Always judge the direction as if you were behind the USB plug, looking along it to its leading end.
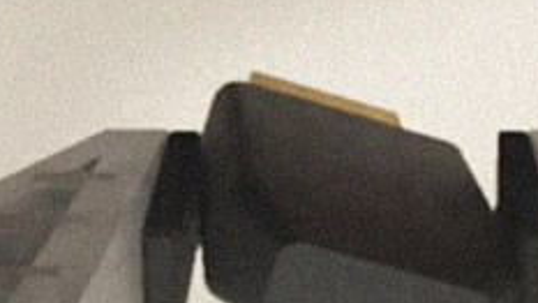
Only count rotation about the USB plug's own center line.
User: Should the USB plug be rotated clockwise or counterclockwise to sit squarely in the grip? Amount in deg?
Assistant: counterclockwise, 18 degrees
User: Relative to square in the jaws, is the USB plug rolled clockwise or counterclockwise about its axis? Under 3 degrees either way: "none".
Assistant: clockwise
